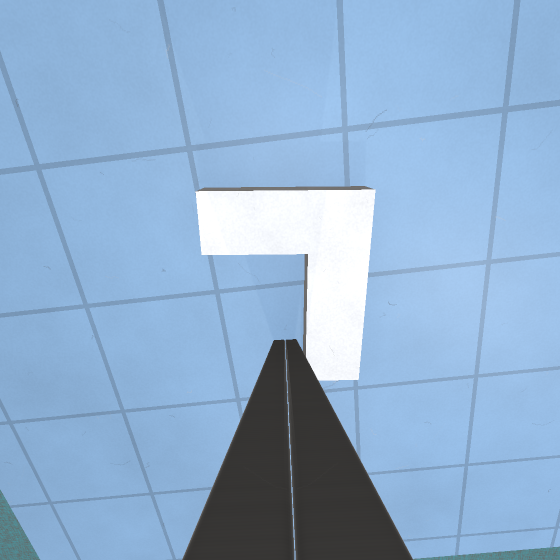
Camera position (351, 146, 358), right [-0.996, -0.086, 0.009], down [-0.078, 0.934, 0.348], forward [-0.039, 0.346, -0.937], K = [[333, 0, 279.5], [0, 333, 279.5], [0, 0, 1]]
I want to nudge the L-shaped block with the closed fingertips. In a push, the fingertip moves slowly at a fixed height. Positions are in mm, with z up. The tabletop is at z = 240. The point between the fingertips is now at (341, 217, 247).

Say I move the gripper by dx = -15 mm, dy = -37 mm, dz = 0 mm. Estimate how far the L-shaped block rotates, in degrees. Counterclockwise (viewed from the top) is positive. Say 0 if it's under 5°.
30

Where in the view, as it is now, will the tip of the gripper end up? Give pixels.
(337, 265)

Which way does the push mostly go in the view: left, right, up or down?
up

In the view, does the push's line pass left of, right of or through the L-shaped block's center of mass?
Right of it

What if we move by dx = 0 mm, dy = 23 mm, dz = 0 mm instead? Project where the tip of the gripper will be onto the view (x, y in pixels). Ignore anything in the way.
(280, 400)

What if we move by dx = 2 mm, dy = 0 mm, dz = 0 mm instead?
(280, 352)
